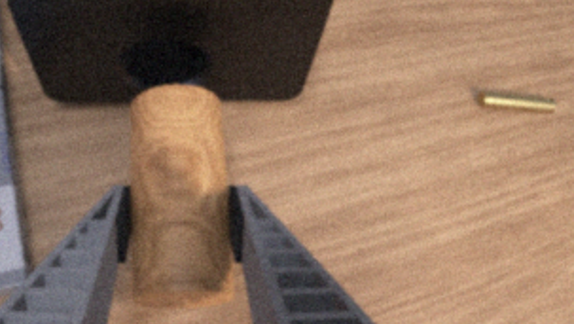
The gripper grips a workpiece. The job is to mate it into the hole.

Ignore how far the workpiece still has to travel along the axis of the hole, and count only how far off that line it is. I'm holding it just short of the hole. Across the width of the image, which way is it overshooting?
To the right.
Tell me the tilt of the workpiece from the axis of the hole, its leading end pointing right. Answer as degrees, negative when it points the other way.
-2
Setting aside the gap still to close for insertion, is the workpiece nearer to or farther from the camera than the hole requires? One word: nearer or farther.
nearer
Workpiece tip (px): (175, 108)
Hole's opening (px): (164, 67)
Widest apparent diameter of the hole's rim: 86 px
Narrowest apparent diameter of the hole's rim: 47 px
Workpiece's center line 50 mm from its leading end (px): (182, 266)
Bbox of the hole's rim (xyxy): [121, 42, 207, 89]
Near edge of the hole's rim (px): (164, 42)
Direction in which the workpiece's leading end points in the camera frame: [-0.02, -0.93, 0.37]
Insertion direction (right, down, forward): [0.01, -0.93, 0.36]
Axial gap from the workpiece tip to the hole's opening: 17 mm
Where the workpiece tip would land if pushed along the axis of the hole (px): (175, 61)
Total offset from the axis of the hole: 5 mm
